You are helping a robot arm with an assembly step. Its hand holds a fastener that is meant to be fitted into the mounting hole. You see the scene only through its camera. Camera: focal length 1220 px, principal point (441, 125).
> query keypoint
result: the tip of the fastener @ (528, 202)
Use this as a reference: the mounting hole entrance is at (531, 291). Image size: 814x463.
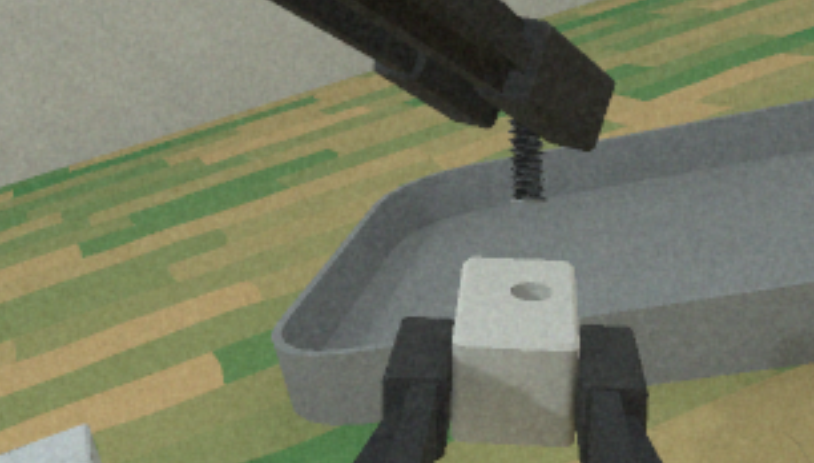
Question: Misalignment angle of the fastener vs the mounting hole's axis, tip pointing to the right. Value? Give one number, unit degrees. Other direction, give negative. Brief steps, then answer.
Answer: Tip at (528, 202)
10 mm back along its center line: (526, 137)
If it were straight, that would be at (530, 140)
The difference has a component of 3.9 px to the left
At about 6.63 px/mm, that's 3.9 / 6.63 = 0.6 mm
Its tail end leans asin(0.6 / 10) = 3° that way, so its tip points to the right
Answer: 3

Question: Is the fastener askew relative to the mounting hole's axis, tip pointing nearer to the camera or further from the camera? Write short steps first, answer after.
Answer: If it were straight, the fastener would be seen about 69° from end-on
It's seen about 89° from end-on
Its tail end leans 89 - 69 = 20° further from the camera, so its tip points nearer to the camera
Answer: nearer

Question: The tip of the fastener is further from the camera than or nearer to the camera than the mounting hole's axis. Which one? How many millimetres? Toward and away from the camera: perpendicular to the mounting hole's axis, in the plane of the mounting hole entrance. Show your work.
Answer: Tip at (528, 202), mounting hole at (531, 291)
Gap along the axis ≈ 12.4 mm
Pushed straight in, it lands at (525, 277)
Its miss has a component of 13.9 px further from the camera
Scale that way ≈ 2.8 px/mm
Offset = 13.9 / 2.8 = 5.0 mm
Answer: further, 5.0 mm
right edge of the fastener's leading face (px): (547, 202)
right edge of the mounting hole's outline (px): (553, 292)
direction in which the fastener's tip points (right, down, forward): [0.02, 1.00, -0.05]
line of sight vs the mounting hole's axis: 64 degrees
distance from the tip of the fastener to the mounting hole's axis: 5.1 mm
